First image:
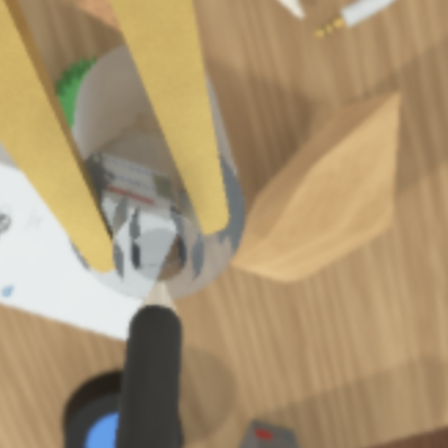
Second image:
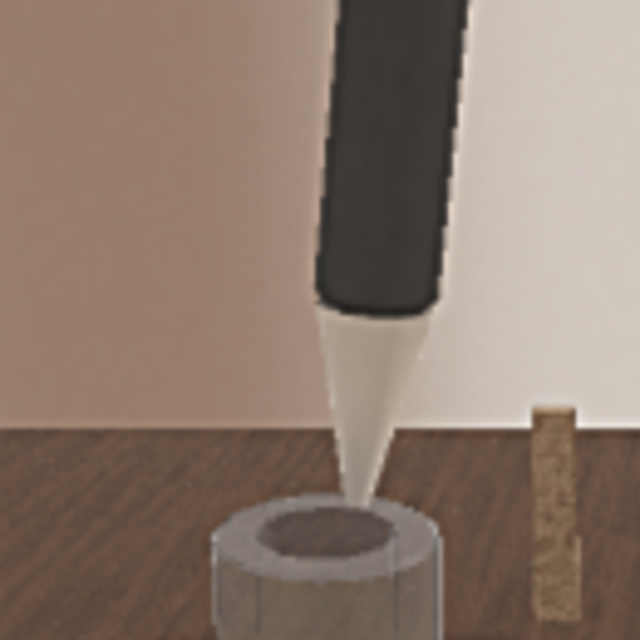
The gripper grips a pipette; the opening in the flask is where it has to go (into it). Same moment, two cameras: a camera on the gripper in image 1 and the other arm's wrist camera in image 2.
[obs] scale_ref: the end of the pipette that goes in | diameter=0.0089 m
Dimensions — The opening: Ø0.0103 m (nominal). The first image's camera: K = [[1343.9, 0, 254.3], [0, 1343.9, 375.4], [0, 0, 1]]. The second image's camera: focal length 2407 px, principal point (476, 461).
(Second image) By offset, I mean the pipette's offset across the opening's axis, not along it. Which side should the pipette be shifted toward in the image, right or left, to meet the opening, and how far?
Left, 2 mm

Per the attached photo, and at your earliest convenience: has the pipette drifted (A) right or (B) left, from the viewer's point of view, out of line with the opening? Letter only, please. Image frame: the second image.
A

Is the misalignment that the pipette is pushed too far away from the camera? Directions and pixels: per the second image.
Yes

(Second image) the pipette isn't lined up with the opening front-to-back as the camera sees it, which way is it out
back, away from the camera

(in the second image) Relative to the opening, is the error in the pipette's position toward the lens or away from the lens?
Away from the lens

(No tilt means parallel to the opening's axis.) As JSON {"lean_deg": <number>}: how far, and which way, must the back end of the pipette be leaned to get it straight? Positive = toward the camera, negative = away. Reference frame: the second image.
{"lean_deg": 4}

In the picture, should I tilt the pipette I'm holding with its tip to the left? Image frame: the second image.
No

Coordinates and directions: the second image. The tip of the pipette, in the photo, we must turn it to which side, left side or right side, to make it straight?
right
